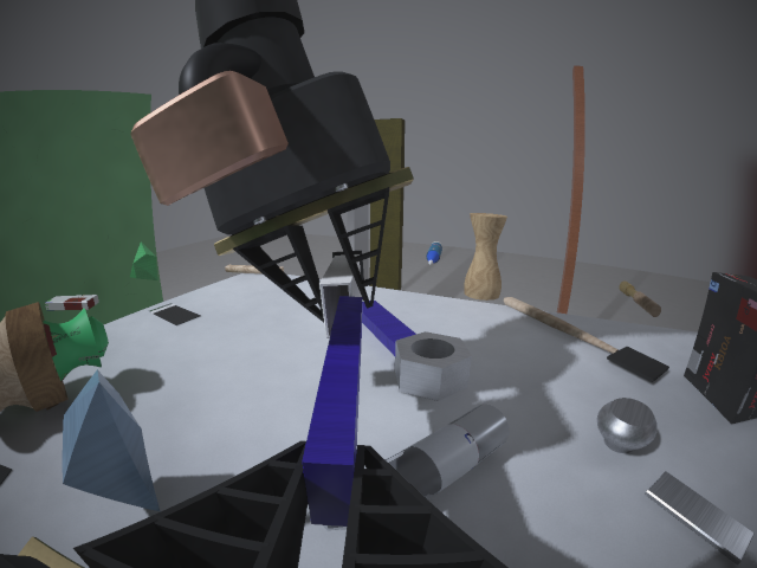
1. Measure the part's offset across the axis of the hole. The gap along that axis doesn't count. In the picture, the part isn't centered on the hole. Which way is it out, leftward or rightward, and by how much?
Rightward, 5.8 mm
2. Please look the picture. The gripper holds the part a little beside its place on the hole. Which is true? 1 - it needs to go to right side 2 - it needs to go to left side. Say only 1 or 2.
2
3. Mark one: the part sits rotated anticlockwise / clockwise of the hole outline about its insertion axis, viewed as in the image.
clockwise
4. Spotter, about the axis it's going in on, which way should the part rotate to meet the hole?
Counterclockwise
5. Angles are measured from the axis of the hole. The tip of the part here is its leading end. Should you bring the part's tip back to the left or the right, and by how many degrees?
The right, 2°
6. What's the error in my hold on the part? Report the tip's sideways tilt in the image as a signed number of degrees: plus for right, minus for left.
-2°
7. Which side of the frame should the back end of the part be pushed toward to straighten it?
Left
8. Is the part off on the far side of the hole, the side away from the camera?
Yes
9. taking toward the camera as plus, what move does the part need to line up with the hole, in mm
+2.4 mm
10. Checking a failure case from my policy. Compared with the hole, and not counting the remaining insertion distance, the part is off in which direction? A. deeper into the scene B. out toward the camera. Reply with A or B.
A
